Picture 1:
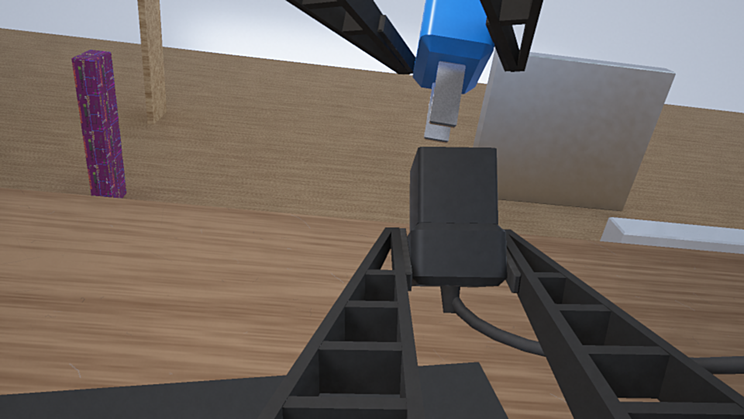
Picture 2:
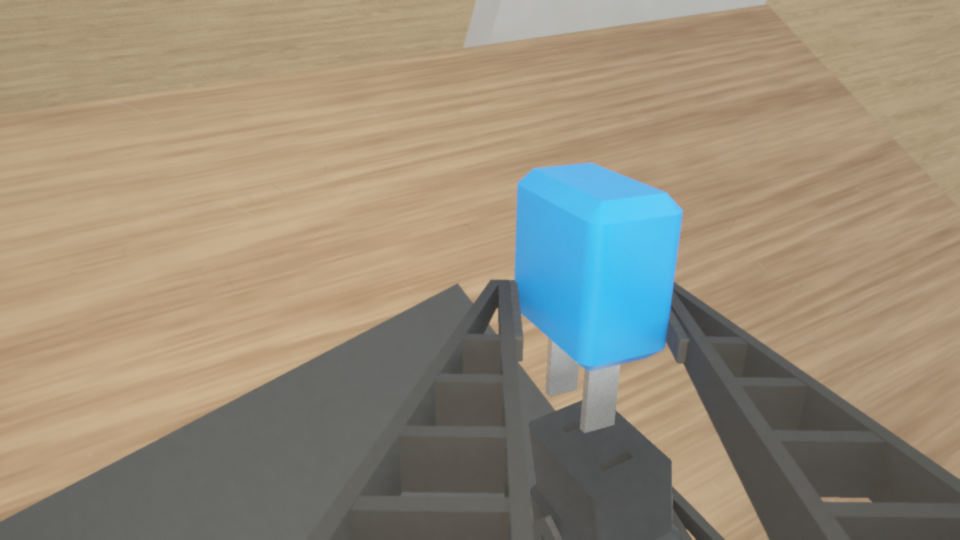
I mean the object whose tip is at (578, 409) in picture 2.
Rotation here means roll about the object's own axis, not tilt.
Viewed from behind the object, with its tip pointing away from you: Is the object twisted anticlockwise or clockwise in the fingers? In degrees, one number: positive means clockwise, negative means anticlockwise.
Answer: -24
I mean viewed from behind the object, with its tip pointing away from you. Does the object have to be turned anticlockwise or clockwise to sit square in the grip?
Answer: clockwise
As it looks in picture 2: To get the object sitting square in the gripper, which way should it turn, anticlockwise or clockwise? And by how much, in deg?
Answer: clockwise, 24°
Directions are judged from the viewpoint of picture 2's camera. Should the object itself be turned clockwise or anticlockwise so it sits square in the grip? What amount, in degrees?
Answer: clockwise, 24°
